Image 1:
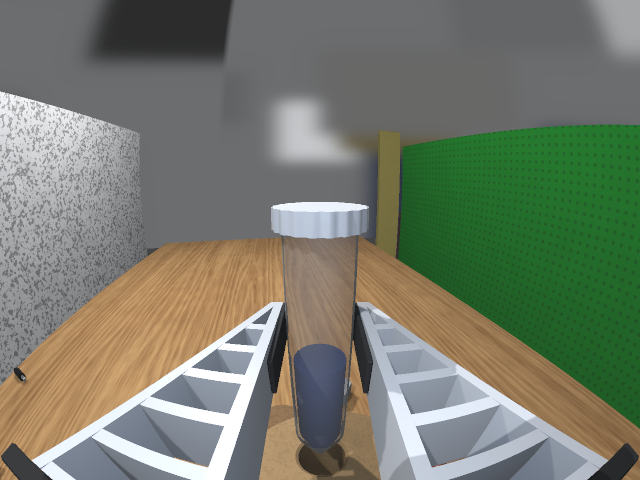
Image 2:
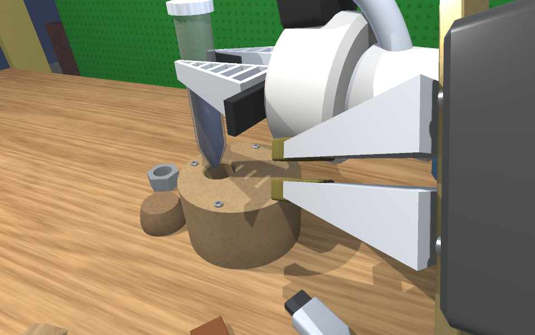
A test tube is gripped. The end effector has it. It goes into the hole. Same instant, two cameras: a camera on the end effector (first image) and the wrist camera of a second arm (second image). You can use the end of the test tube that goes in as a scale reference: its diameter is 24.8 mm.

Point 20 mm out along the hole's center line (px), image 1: (322, 438)
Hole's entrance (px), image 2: (219, 169)
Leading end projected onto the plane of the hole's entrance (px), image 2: (215, 169)
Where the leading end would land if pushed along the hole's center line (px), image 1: (319, 450)
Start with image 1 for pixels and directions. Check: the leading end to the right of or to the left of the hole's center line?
Left
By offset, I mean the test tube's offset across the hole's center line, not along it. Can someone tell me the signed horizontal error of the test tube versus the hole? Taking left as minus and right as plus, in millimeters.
-1.2 mm
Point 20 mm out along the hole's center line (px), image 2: (216, 150)
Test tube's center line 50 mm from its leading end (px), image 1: (319, 396)
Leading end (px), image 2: (215, 167)
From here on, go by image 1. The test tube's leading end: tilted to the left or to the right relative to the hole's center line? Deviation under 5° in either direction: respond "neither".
neither
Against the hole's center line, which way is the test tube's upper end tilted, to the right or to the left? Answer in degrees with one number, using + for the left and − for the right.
0
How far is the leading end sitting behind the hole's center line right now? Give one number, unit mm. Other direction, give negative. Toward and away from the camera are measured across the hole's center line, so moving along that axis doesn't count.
3.5
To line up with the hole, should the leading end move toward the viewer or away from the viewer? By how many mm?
Toward, 3.5 mm
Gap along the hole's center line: 1.7 mm
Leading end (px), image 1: (319, 449)
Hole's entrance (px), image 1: (322, 455)
